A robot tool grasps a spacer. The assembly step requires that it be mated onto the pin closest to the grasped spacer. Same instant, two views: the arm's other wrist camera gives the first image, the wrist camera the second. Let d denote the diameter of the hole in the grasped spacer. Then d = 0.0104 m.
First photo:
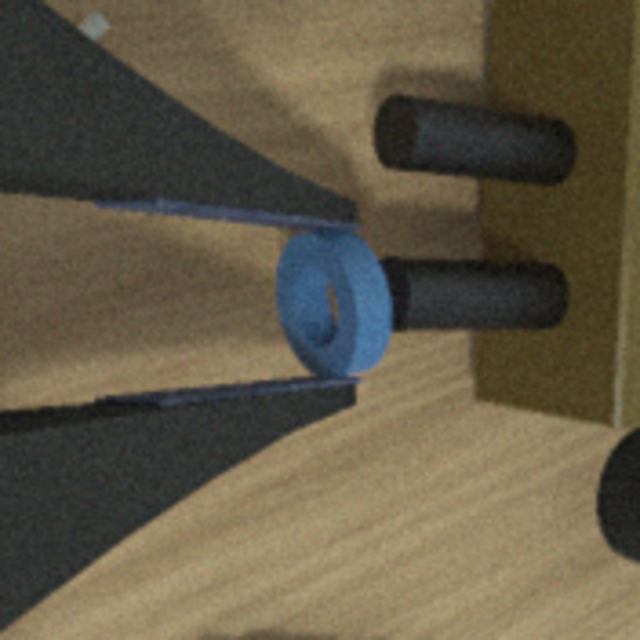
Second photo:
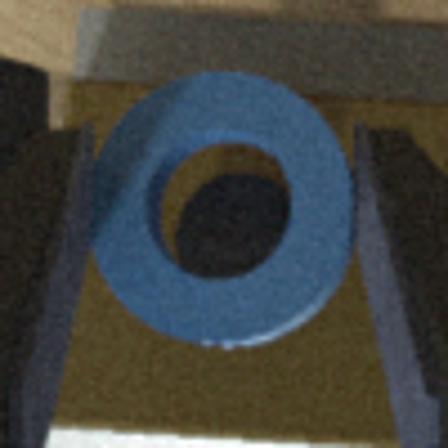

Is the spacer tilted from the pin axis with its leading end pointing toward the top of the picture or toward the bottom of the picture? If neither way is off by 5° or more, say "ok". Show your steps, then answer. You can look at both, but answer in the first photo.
Leading end at [350, 300]
10 mm back along its center line: [280, 313]
If it were straight, that would be at [280, 299]
The difference has a component of 13.9 px toward the bottom of the picture
At about 8.18 px/mm, that's 13.9 / 8.18 = 1.7 mm
Its tail end leans asin(1.7 / 10) = 10° that way, so its leading end points toward the top of the picture
Answer: Up
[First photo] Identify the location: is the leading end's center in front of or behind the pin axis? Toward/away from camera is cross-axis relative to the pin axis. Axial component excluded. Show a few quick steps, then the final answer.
Leading end at [350, 300], pin at [387, 294]
Gap along the axis ≈ 4.8 mm
Pushed straight on, it lands at [381, 300]
Its miss has a component of 6.2 px away from the viewer
Scale that way ≈ 4.46 px/mm
Offset = 6.2 / 4.46 = 1.4 mm
Answer: Behind
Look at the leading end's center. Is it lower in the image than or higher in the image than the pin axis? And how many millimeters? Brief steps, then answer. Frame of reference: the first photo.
Leading end at [350, 300], pin at [387, 294]
Gap along the axis ≈ 4.8 mm
Pushed straight on, it lands at [381, 300]
Its miss has a component of 6.1 px toward the bottom of the picture
Scale that way ≈ 7.67 px/mm
Offset = 6.1 / 7.67 = 0.8 mm
Answer: Lower, 0.8 mm
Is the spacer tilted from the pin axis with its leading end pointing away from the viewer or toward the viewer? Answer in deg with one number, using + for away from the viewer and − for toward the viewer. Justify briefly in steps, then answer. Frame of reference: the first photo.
If it were straight, the spacer would be seen about 56° from end-on
It's seen about 58° from end-on
Its tail end leans 58 - 56 = 2° away from the viewer, so its leading end points toward the viewer
Answer: -2
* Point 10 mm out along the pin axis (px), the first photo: [321, 293]
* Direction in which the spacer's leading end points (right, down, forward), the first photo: [0.70, -0.18, 0.69]
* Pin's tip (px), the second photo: [240, 237]
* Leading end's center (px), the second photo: [230, 212]
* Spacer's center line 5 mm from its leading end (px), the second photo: [218, 204]
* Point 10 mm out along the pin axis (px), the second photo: [242, 225]
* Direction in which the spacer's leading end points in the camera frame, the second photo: [0.17, 0.30, 0.94]
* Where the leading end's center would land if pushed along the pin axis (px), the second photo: [230, 218]
